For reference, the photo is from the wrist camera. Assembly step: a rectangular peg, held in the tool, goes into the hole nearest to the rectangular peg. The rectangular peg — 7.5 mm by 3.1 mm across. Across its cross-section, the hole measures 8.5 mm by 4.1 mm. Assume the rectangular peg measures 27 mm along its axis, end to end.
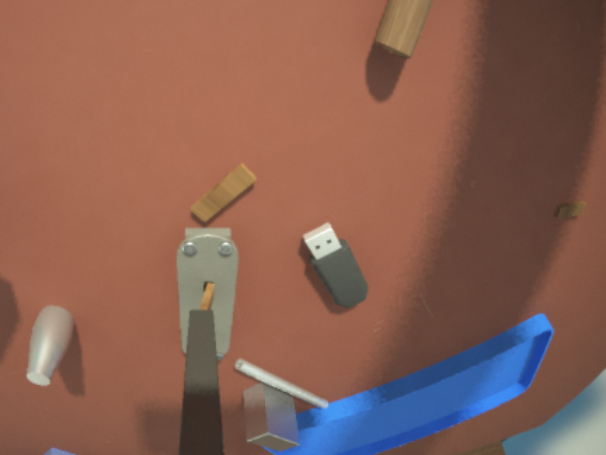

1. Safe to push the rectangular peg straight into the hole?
Not yet. Swing the rectangular peg's tail end 13 deg right, pivoting on its tip. Shift the rectangular peg 1.3 mm left and 0.8 mm away from the camera. Then push it straight in.

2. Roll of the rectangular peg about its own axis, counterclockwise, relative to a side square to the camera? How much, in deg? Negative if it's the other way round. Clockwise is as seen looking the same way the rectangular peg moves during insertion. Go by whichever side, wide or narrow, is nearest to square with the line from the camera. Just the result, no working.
+11
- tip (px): (211, 288)
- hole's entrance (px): (208, 289)
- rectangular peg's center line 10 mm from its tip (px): (206, 305)

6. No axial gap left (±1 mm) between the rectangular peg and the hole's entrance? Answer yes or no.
yes
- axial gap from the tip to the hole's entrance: 0.4 mm
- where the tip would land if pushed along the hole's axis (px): (211, 288)
